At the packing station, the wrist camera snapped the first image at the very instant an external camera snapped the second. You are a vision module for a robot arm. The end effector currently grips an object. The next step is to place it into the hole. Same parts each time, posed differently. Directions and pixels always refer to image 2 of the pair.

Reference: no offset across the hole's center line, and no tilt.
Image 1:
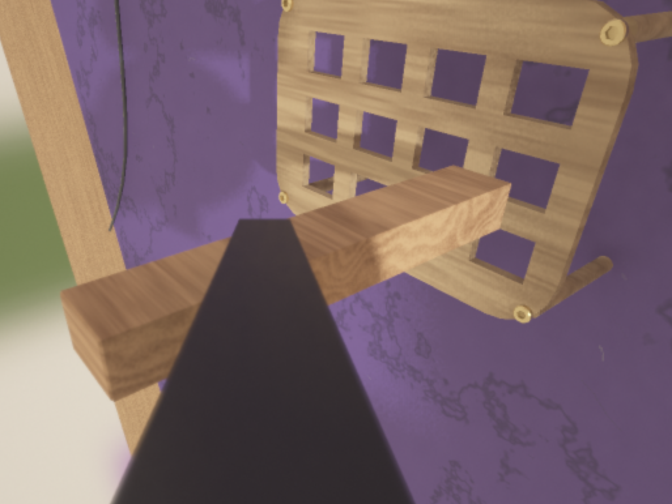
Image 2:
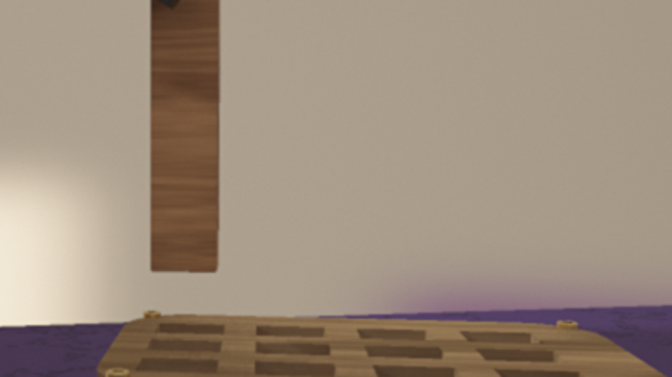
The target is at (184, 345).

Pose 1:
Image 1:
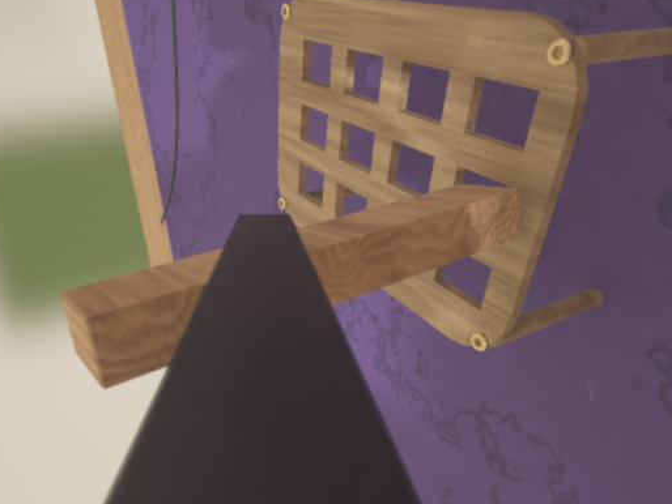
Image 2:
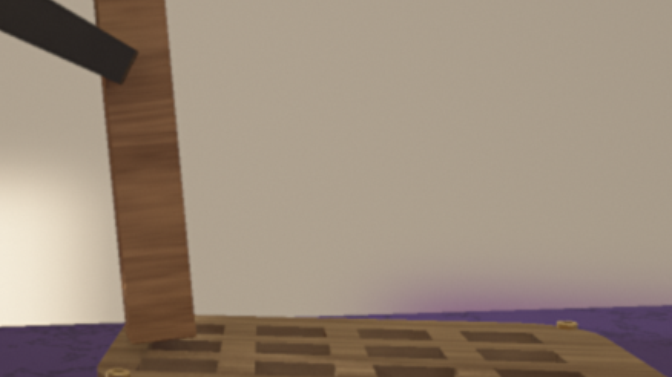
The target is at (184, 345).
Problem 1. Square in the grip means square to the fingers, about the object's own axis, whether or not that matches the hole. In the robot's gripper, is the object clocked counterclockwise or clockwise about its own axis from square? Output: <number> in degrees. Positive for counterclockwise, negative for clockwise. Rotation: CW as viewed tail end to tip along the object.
13

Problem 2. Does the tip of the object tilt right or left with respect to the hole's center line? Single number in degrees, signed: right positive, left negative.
5

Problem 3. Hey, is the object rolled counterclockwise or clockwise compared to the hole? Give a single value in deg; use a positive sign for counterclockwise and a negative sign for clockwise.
14
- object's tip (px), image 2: (160, 336)
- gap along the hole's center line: 1.9 mm

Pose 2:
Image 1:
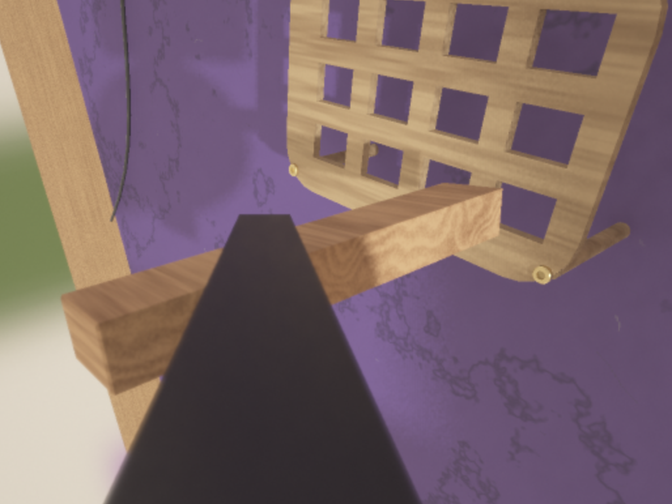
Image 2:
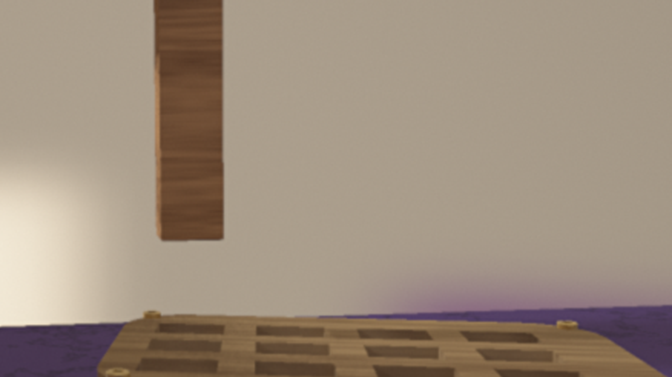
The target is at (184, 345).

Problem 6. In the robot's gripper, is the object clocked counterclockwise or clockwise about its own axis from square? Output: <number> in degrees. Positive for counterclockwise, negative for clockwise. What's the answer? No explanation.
11

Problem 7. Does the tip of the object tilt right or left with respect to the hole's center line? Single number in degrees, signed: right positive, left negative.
1

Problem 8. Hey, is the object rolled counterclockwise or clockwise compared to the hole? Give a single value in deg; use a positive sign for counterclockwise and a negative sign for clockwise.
11

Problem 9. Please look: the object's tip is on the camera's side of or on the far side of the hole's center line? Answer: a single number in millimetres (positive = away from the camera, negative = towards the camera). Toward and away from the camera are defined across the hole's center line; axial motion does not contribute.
12.7
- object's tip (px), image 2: (189, 237)
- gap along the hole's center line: 22.4 mm

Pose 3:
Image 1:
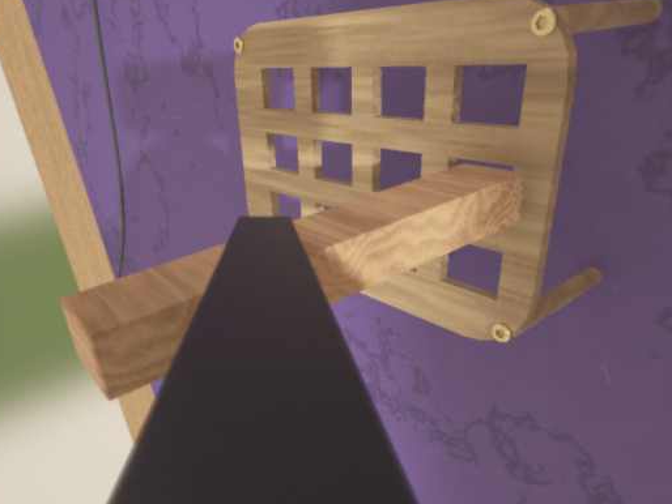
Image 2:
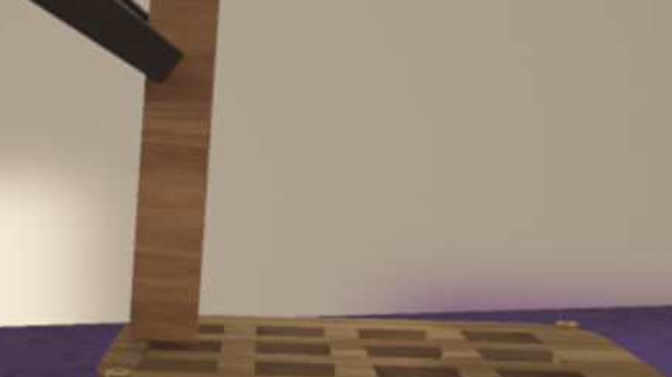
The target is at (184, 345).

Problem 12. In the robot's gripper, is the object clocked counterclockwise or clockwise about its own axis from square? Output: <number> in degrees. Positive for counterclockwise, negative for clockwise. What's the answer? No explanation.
8

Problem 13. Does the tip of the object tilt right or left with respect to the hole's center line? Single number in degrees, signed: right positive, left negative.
-4

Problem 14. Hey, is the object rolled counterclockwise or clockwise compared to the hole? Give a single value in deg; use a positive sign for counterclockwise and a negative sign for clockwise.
0
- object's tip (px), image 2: (163, 337)
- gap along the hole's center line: 1.7 mm

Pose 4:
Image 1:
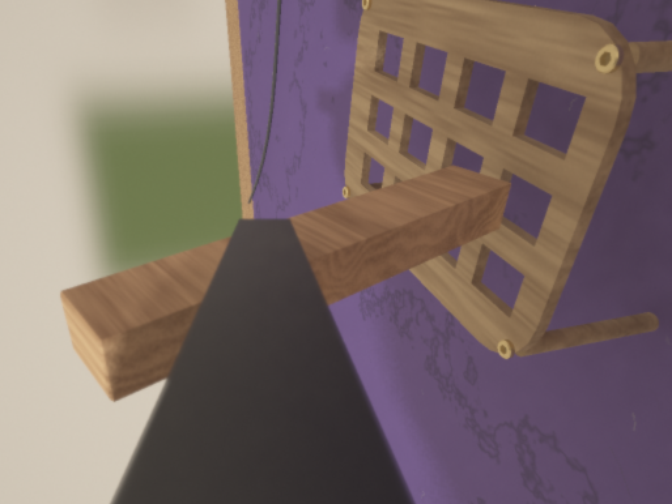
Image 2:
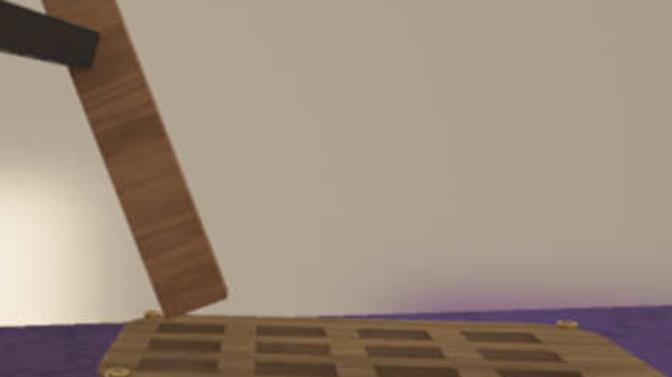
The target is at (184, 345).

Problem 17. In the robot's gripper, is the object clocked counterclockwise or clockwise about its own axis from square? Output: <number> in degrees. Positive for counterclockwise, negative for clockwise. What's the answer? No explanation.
0

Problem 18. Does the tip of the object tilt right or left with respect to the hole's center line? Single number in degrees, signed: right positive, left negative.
21

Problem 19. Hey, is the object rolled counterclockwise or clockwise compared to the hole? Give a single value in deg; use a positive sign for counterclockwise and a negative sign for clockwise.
2

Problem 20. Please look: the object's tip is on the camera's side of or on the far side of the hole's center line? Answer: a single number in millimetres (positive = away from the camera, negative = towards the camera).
-2.4
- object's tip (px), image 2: (197, 305)
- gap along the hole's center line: 9.2 mm
